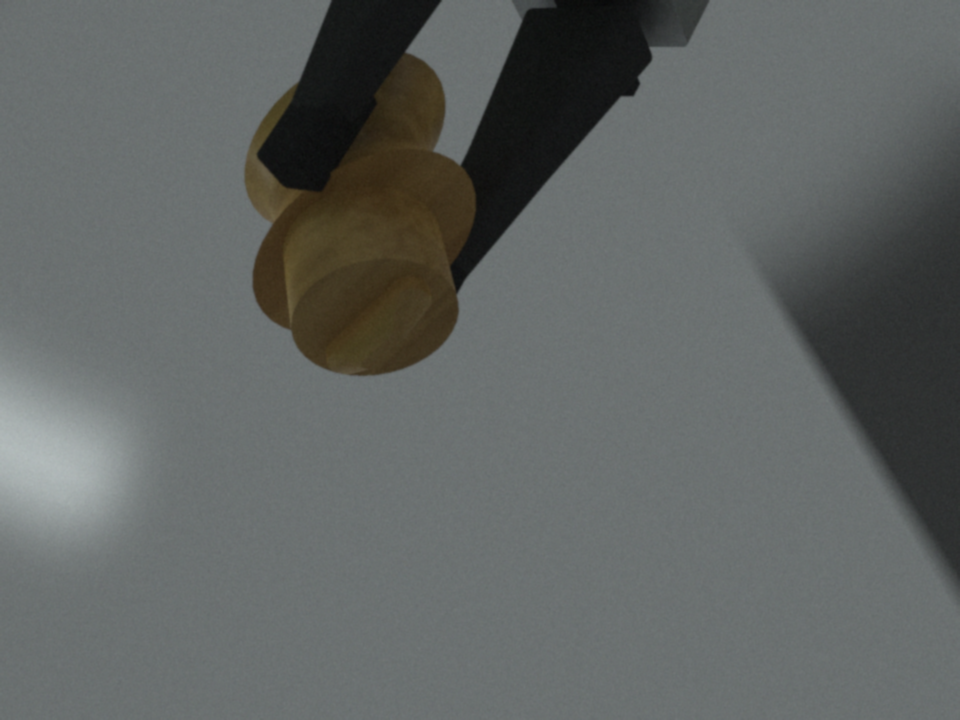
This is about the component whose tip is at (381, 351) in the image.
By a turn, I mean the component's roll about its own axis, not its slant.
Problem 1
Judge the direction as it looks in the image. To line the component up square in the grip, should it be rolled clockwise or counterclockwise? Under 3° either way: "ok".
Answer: Clockwise
